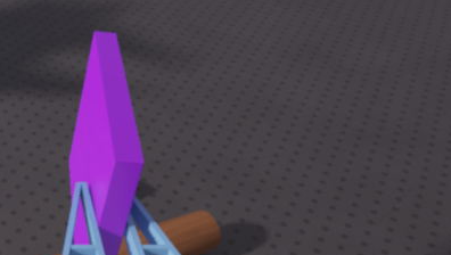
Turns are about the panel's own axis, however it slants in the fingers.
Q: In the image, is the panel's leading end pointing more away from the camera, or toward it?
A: Away
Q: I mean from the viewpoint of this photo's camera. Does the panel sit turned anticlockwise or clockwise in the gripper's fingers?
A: Clockwise
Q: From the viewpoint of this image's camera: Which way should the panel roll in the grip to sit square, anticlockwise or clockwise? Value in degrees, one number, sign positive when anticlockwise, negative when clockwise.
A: +5
